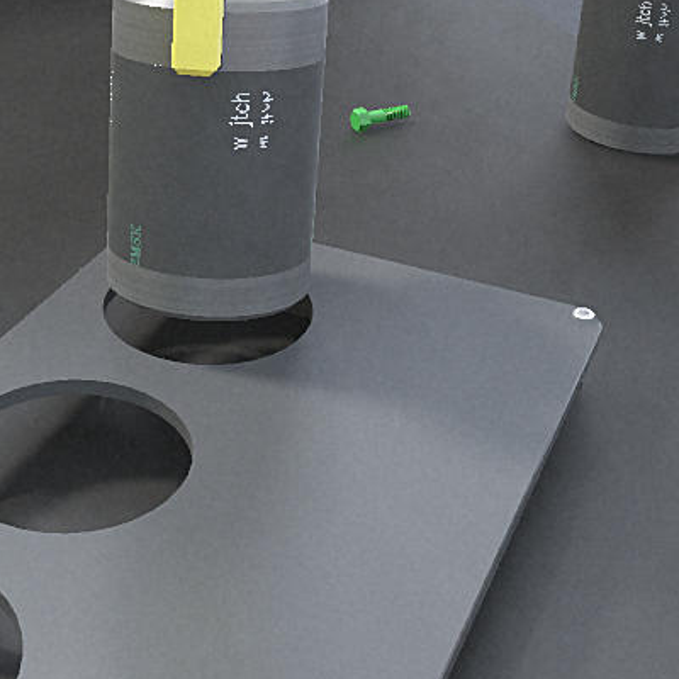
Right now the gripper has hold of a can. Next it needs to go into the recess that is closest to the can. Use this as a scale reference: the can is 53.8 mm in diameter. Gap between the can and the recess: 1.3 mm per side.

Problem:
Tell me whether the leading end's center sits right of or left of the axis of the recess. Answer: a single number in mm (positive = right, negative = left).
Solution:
-0.1
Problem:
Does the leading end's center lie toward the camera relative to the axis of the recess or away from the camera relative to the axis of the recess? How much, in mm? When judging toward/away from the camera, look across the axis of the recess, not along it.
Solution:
0.2 mm toward
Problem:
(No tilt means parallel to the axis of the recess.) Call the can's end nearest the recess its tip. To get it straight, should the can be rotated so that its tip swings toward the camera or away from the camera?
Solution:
Away from the camera
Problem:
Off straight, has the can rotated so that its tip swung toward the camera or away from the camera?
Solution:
Toward the camera
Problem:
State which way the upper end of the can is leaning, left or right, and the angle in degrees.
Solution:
Right, 2 degrees
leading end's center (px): [207, 286]
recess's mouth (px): [207, 306]
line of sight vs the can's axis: 70°
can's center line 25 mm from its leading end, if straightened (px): [208, 202]
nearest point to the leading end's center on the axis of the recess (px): [207, 285]
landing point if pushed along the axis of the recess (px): [207, 306]
